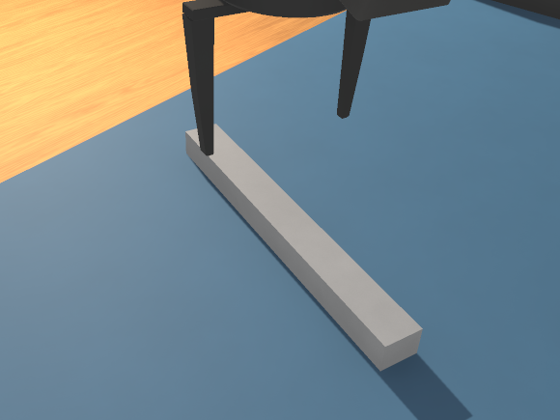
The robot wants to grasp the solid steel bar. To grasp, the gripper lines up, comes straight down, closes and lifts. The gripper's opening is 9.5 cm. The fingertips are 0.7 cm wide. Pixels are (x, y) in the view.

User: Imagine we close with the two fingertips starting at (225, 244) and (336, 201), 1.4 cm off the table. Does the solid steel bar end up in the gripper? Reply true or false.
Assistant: true
